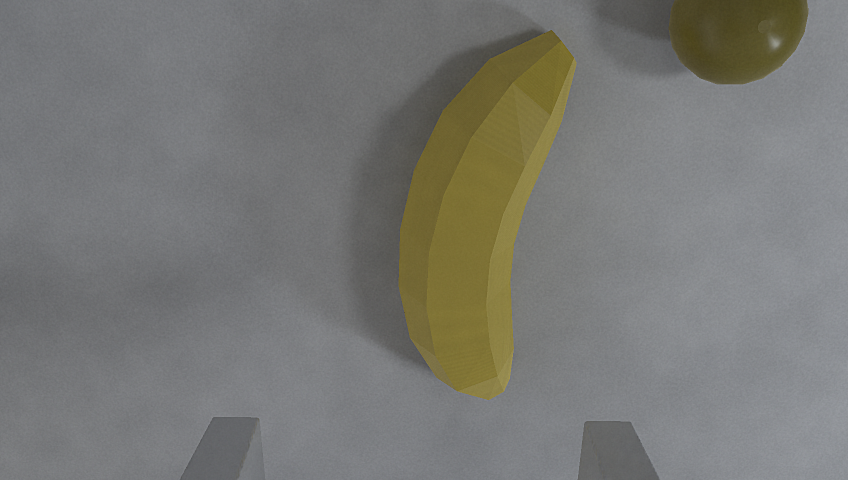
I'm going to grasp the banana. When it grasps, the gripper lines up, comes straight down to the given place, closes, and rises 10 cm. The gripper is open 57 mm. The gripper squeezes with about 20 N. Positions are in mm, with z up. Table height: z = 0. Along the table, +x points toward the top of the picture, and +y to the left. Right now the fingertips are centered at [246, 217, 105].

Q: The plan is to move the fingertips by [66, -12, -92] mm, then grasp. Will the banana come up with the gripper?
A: No.
